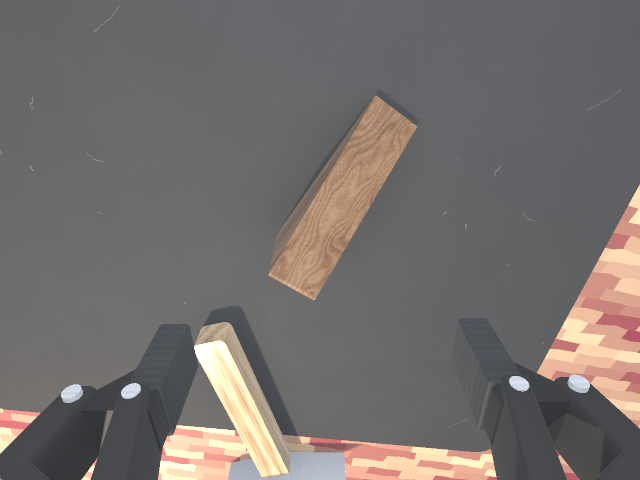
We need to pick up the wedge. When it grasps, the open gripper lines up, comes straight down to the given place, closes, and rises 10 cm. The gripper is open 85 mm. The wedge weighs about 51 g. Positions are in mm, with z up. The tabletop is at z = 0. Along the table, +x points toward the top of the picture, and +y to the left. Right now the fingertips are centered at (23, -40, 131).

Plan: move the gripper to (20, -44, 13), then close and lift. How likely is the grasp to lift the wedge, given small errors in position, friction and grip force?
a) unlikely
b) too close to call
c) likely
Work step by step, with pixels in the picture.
Open fingertips: (257, 212) and (398, 209)
Their height above the table: 13 mm
Way in: clear.
The fingers overlap it by 30 mm from their tips.
Width at the pads: 48 mm
Once gripped, the pads press on it about 5° from head-on.
Weight: about 51 g
Center of mass: (328, 213), 2 mm horizontally from the middle of where it's gripped
The pads can hold that.
Answer: c

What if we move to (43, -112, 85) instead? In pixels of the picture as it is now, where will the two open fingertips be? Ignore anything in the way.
(392, 231) and (599, 227)

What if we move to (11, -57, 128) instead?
(251, 365) and (493, 361)
